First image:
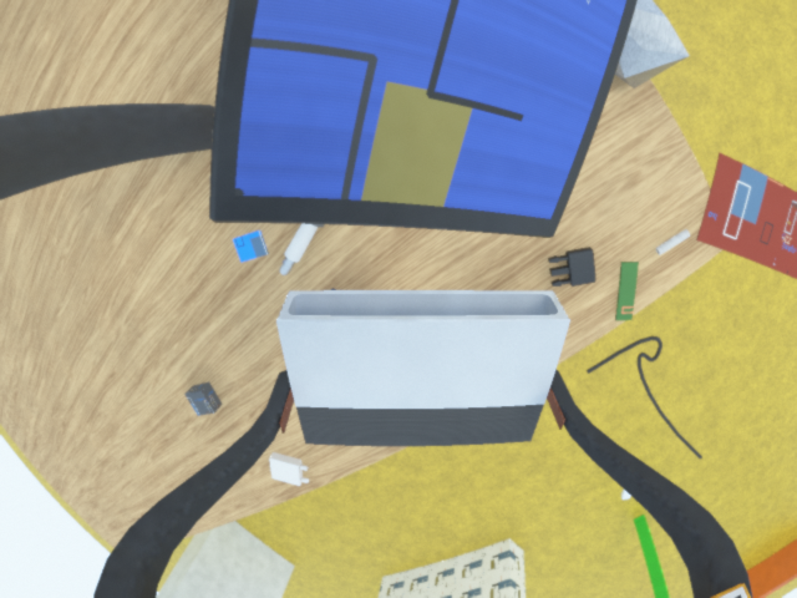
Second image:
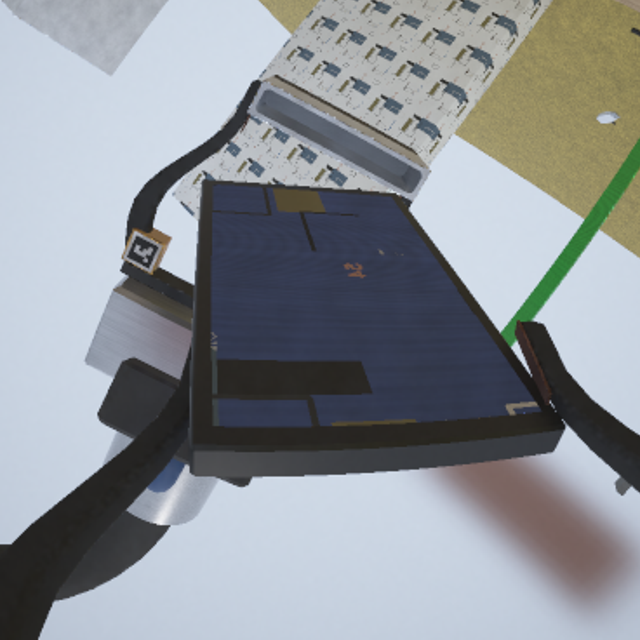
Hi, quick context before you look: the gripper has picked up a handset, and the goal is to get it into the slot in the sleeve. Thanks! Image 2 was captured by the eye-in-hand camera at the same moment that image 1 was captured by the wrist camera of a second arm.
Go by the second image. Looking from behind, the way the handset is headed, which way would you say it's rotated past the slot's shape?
Counterclockwise.

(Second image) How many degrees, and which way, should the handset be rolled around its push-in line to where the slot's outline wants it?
21° clockwise.

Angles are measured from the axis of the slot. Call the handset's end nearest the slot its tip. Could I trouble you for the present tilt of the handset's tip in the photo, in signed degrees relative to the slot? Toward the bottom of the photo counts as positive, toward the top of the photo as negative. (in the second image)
-8°

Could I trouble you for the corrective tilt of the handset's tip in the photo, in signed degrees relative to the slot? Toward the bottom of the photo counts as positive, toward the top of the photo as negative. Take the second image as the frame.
+8°

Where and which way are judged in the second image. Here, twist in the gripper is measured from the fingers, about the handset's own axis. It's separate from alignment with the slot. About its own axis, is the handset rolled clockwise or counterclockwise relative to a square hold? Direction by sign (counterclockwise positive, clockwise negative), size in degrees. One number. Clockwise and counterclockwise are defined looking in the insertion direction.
-10

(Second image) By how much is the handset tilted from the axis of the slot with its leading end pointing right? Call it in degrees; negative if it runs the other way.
-10

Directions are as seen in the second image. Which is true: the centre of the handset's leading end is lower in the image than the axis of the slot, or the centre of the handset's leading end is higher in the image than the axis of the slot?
Lower

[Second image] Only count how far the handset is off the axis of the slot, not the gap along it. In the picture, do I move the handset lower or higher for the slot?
Move it higher in the picture.

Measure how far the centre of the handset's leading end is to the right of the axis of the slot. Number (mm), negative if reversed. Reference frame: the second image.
-14.2

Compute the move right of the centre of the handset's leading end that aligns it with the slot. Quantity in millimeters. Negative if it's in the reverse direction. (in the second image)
14.2

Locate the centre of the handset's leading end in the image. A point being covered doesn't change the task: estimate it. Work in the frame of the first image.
(406, 220)

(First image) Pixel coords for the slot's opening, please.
(425, 304)

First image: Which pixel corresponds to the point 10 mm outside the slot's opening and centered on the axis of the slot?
(426, 271)

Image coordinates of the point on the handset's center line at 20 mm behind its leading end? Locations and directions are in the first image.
(434, 116)

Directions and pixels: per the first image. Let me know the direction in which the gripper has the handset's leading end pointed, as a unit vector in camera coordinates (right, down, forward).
[-0.22, 0.81, 0.55]

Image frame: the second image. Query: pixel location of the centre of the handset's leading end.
(301, 195)

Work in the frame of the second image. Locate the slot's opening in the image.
(340, 141)

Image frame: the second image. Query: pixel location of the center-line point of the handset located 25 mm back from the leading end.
(311, 225)

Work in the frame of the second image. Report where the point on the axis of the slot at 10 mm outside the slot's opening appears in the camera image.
(340, 145)

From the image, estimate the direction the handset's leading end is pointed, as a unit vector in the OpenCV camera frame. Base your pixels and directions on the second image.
[-0.19, -0.42, 0.89]

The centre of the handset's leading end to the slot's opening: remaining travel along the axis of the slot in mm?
31.3 mm

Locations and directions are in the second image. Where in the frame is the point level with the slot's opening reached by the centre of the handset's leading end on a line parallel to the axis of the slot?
(305, 176)

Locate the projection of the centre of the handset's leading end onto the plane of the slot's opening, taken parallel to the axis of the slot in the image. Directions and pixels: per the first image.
(405, 351)
